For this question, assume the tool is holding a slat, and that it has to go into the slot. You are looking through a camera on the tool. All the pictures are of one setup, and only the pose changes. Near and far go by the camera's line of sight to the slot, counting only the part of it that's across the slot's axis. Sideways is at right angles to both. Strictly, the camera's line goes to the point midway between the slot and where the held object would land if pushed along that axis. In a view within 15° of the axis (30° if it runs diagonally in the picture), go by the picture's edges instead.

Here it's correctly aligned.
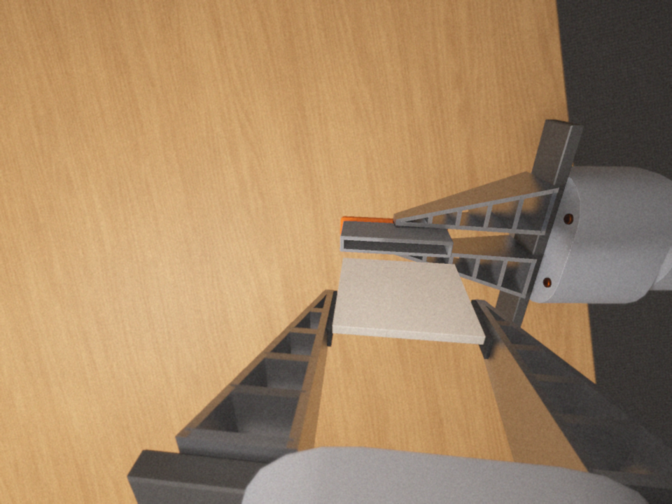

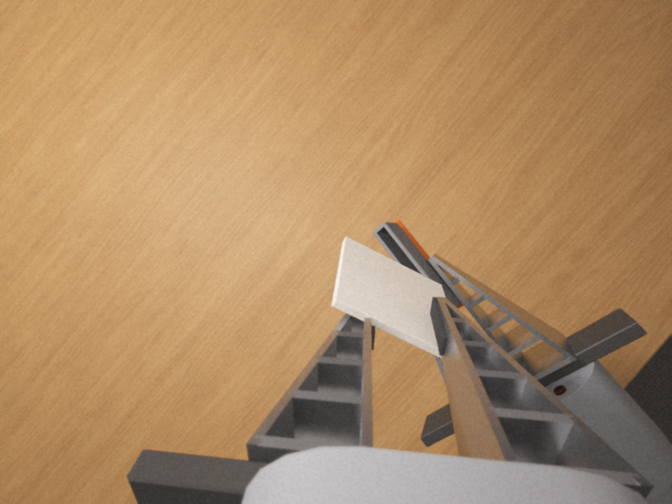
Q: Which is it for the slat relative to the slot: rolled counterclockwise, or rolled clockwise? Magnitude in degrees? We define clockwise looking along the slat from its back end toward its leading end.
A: 16 degrees counterclockwise
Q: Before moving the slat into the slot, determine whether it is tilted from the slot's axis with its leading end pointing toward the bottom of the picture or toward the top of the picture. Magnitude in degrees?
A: 29 degrees up
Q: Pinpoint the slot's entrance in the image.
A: [411, 269]
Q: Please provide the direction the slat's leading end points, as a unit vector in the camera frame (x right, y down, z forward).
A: [0.10, -0.45, 0.89]

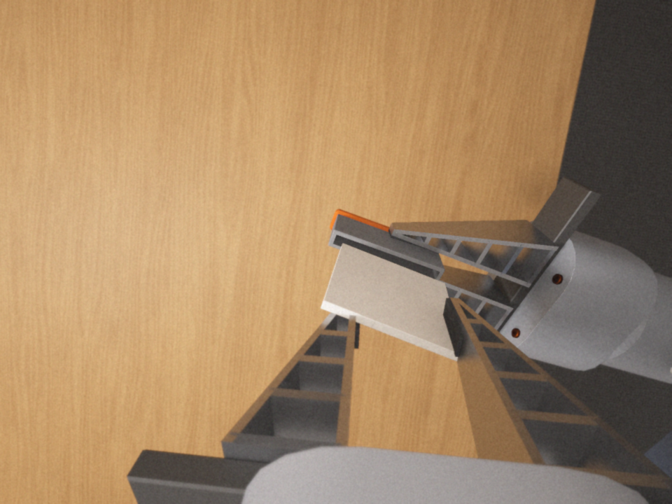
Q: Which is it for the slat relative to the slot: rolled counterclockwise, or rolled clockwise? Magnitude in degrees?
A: 0 degrees
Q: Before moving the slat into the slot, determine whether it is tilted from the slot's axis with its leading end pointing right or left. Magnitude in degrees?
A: 3 degrees right
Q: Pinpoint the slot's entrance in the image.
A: [386, 257]
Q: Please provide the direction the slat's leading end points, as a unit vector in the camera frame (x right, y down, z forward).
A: [0.15, -0.40, 0.90]

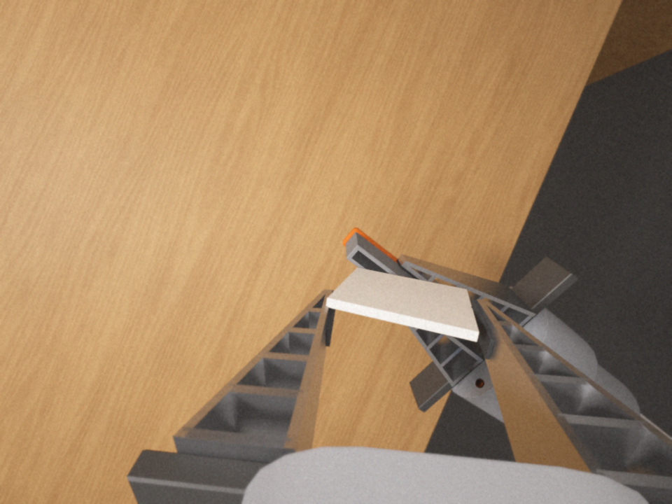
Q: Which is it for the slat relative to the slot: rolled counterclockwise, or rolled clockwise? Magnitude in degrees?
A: 32 degrees counterclockwise
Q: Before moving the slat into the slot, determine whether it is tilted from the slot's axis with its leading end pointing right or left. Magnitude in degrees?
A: 10 degrees right
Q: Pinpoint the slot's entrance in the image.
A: [395, 285]
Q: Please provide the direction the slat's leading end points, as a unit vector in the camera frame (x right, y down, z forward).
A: [0.28, -0.17, 0.95]

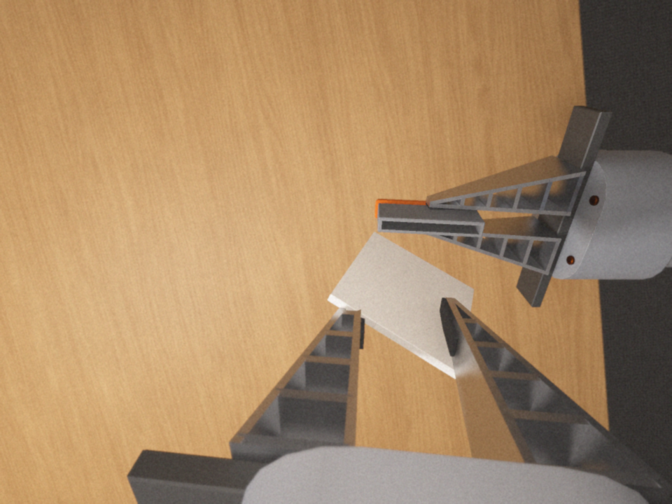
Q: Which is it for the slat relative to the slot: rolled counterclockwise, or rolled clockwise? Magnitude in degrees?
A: 22 degrees clockwise
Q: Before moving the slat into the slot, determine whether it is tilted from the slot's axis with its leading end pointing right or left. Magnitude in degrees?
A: 17 degrees right
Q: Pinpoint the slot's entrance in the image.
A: [430, 227]
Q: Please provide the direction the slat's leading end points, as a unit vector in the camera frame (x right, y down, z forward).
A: [0.40, -0.48, 0.78]

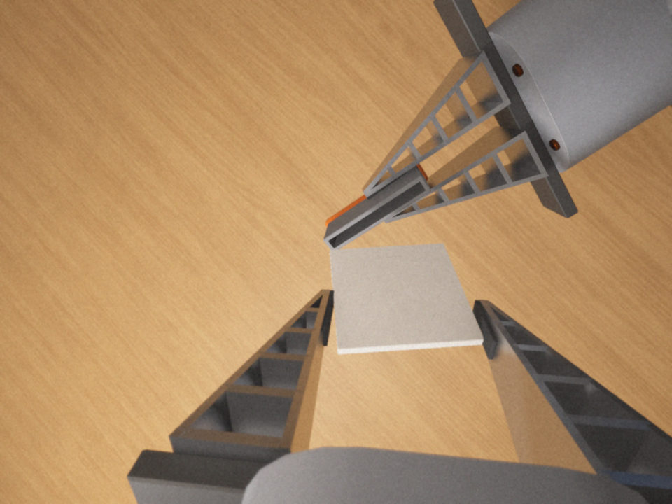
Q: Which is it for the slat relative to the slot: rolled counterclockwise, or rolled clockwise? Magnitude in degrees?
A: 36 degrees clockwise
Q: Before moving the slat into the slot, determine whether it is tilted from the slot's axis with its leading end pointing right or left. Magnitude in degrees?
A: 7 degrees left
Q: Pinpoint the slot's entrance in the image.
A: [374, 217]
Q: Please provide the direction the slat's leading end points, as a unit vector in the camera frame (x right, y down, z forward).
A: [-0.06, -0.68, 0.73]

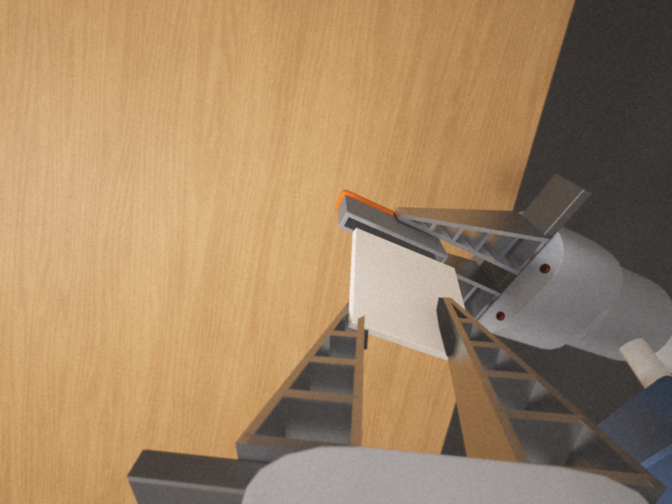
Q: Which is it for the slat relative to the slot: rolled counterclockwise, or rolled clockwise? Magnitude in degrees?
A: 1 degree counterclockwise
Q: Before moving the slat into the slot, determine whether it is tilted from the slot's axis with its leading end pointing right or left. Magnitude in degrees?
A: 8 degrees right
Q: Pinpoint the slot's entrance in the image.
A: [395, 242]
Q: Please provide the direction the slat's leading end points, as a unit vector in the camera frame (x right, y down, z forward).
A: [0.07, -0.66, 0.75]

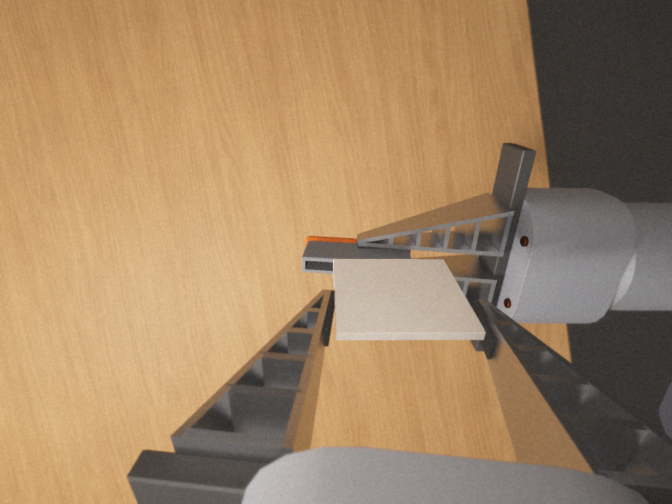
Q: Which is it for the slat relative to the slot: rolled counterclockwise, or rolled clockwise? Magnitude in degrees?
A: 0 degrees
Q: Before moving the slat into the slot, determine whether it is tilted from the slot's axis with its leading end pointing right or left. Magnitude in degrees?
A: 7 degrees left
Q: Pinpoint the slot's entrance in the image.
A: [355, 268]
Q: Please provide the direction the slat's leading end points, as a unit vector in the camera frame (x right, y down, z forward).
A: [-0.02, -0.48, 0.88]
